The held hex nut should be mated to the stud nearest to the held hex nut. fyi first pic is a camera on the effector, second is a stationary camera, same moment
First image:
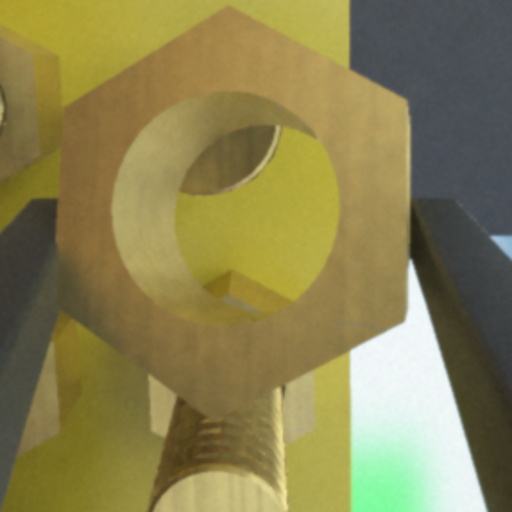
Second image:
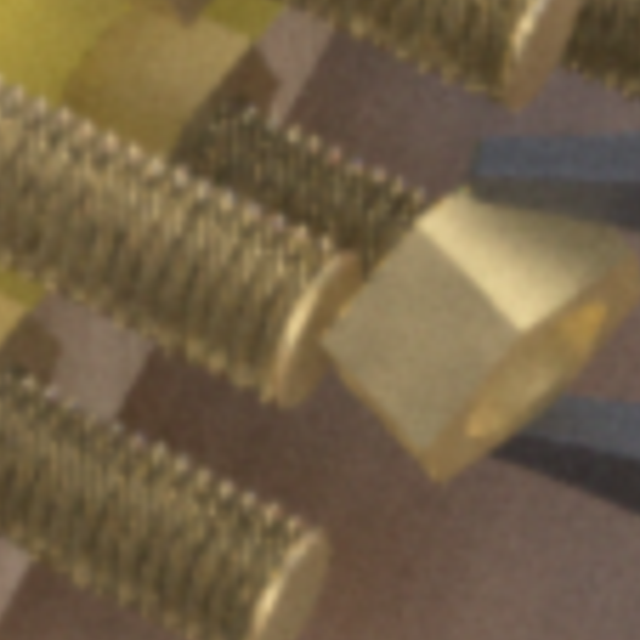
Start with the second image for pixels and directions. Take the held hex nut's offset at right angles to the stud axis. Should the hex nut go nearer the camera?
Yes
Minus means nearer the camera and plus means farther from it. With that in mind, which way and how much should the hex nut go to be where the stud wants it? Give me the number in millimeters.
-1.1 mm
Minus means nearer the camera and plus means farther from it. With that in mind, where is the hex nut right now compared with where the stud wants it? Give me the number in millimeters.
+1.1 mm
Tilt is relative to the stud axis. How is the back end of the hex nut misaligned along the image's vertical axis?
Tilted down
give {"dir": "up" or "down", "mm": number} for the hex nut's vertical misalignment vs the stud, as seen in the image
{"dir": "up", "mm": 12.8}
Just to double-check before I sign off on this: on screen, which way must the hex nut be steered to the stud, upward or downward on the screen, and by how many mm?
Downward, 12.8 mm
